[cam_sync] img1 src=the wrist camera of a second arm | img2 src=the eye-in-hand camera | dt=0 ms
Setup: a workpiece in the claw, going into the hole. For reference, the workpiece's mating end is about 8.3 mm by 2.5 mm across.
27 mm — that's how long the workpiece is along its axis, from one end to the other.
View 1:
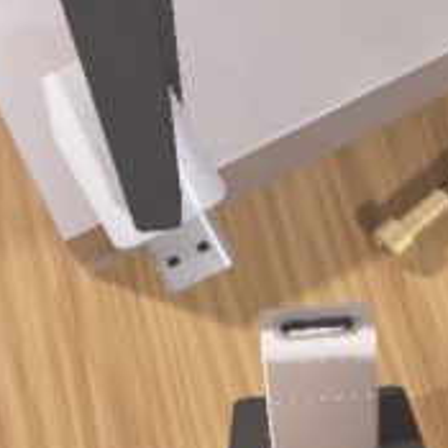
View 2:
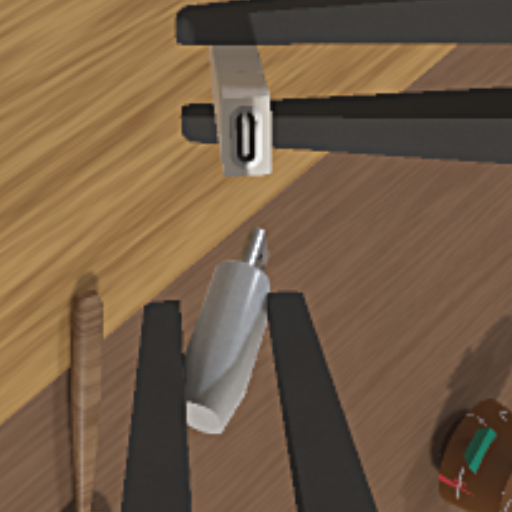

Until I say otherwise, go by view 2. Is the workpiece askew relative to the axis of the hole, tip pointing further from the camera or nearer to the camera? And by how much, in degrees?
nearer, 22°
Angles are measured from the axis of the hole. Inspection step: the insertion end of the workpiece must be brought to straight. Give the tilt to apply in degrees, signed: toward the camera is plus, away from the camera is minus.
-22°
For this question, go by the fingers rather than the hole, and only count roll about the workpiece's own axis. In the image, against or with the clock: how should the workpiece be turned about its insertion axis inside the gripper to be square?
with the clock
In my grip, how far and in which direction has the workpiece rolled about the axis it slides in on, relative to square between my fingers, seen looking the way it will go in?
5° counterclockwise
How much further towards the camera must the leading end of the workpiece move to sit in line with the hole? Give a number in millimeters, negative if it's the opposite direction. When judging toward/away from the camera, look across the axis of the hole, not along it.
11.9
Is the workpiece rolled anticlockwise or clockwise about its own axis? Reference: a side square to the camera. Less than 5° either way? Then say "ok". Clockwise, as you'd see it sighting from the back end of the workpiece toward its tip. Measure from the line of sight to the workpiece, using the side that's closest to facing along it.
anticlockwise
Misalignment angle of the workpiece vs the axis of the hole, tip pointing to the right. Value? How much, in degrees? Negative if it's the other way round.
25
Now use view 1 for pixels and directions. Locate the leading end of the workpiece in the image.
(204, 277)
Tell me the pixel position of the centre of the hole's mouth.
(317, 325)
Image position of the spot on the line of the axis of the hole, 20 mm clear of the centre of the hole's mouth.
(308, 180)
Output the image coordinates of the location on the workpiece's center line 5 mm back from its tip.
(182, 237)
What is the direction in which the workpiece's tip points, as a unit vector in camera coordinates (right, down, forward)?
[0.46, 0.87, 0.18]
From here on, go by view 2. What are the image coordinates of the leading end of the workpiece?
(259, 241)
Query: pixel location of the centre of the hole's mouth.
(246, 137)
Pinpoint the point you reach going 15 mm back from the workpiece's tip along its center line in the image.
(227, 336)
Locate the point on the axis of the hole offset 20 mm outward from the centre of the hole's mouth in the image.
(260, 215)
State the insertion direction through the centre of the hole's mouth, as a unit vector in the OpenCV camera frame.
[-0.04, -0.45, 0.89]
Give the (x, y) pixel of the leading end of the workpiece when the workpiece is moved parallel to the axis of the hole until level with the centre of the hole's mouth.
(253, 206)
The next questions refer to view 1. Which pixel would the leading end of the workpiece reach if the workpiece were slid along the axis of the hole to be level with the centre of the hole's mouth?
(213, 338)
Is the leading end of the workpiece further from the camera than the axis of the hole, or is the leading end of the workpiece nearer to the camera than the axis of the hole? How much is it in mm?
nearer, 0.4 mm
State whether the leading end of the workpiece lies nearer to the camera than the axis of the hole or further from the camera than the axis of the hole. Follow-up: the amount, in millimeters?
nearer, 0.4 mm
